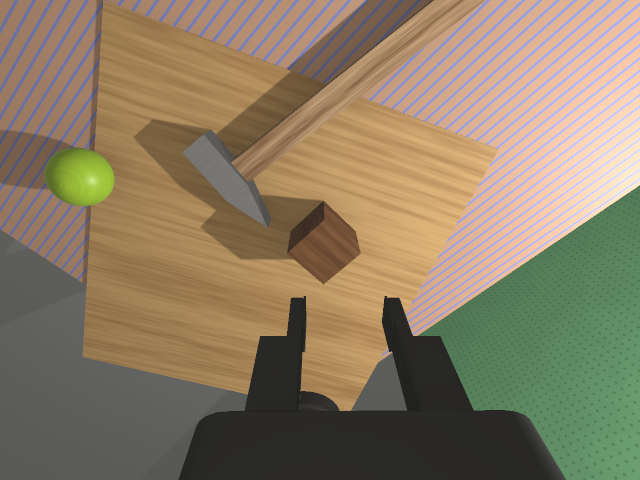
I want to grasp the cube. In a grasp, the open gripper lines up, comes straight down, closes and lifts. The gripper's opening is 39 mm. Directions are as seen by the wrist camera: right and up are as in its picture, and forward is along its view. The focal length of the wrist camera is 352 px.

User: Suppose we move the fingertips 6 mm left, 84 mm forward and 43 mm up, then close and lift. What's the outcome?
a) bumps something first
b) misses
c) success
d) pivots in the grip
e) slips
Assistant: b

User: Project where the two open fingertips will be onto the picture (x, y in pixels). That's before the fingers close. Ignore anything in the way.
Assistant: [302, 229] and [354, 229]

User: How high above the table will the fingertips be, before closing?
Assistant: 49 mm
